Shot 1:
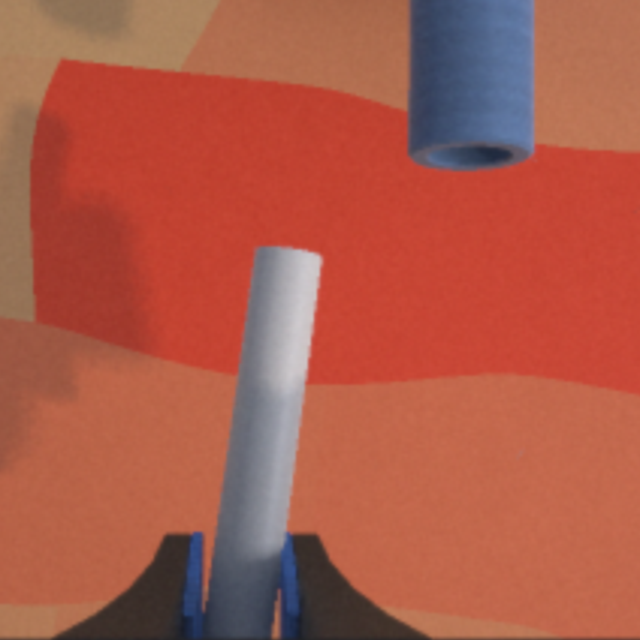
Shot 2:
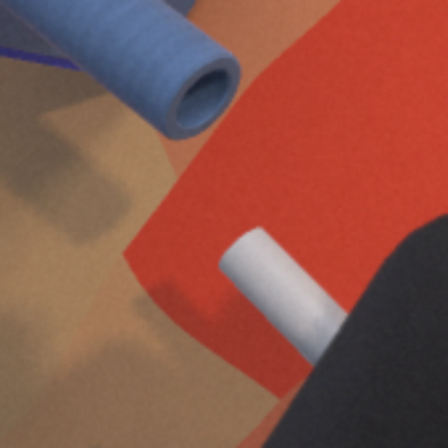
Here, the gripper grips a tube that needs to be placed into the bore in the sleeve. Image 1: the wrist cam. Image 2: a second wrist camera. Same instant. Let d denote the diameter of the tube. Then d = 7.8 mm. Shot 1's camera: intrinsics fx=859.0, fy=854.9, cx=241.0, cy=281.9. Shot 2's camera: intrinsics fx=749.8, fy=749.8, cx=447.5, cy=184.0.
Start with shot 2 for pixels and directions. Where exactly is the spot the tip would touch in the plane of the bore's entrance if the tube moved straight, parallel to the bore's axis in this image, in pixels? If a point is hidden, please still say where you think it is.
[196, 211]

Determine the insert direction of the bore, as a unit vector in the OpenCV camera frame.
[-0.79, -0.59, 0.18]

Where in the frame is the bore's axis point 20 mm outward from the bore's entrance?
[335, 202]

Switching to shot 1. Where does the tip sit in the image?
[288, 253]

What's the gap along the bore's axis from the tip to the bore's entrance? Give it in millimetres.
8.4 mm

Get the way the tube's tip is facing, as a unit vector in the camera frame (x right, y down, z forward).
[0.14, -0.98, 0.12]

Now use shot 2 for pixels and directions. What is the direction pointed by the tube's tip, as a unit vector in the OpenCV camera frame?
[-0.72, -0.67, 0.18]

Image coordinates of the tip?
[241, 248]

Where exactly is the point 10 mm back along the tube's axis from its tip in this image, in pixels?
[291, 300]

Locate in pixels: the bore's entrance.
[204, 99]

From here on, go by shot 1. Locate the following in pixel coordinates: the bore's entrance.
[469, 157]

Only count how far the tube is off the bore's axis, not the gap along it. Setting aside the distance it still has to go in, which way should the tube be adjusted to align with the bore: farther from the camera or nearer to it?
Nearer

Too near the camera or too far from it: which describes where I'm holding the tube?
Too far from it.

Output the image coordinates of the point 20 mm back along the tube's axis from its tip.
[265, 425]

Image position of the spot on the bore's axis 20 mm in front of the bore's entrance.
[468, 355]

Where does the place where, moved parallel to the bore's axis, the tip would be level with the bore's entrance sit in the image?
[290, 182]
